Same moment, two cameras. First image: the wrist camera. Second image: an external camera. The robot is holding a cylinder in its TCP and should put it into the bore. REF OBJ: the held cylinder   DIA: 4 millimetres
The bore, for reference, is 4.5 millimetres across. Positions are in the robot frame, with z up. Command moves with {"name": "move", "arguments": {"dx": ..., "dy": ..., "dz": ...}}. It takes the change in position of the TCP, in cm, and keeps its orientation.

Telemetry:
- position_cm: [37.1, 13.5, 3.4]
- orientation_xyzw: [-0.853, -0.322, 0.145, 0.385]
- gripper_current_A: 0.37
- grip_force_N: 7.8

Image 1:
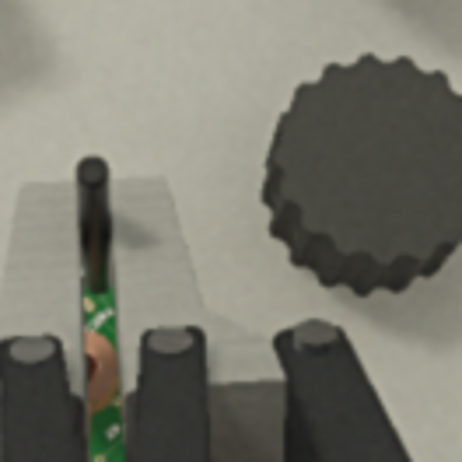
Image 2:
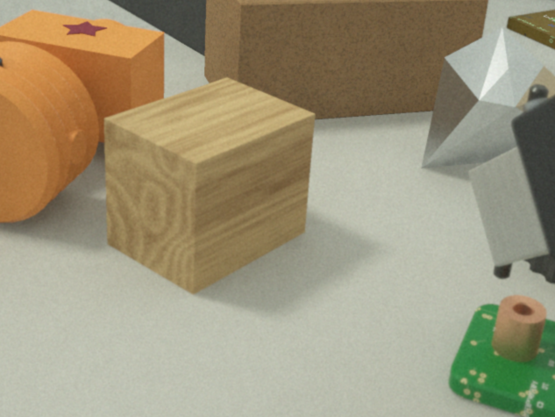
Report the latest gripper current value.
0.37 A
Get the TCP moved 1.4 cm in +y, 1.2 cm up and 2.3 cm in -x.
{"name": "move", "arguments": {"dx": -2.3, "dy": 1.4, "dz": 1.2}}
